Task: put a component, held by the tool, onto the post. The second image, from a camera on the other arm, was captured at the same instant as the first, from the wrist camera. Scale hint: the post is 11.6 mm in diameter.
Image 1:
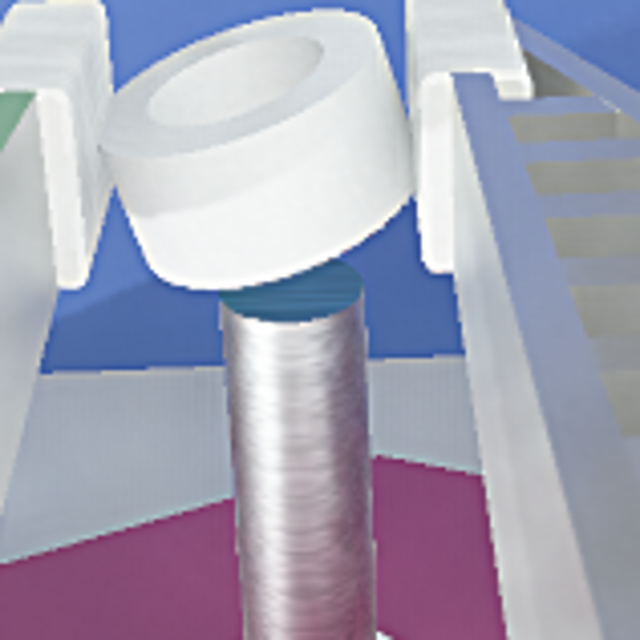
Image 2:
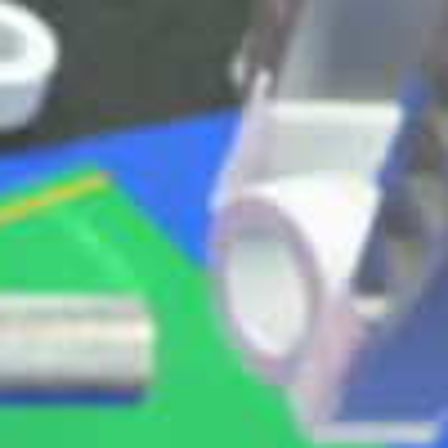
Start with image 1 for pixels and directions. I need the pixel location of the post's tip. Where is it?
(291, 287)
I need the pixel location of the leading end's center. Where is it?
(284, 206)
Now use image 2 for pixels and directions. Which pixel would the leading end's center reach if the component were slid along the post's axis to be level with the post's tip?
(156, 290)
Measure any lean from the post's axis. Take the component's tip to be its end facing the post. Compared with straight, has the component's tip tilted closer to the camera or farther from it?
Closer to the camera.
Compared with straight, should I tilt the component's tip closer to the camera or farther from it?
Farther from the camera.
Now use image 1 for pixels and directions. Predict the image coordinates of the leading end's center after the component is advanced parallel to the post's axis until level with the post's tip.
(292, 345)
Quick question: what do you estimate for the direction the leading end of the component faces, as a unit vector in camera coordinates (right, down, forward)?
[0.31, 0.88, 0.35]
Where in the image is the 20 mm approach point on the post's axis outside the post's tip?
(278, 54)
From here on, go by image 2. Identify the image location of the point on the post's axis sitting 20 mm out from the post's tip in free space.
(314, 351)
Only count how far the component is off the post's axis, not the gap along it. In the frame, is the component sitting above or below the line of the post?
Above
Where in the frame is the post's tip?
(132, 351)
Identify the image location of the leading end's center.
(265, 291)
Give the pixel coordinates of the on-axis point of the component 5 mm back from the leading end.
(305, 281)
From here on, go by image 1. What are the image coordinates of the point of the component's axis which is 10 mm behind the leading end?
(237, 86)
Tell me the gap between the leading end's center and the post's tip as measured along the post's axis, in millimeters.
11.6 mm
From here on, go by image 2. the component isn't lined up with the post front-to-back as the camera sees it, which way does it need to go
back, away from the camera
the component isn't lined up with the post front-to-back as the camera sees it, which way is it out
forward, toward the camera
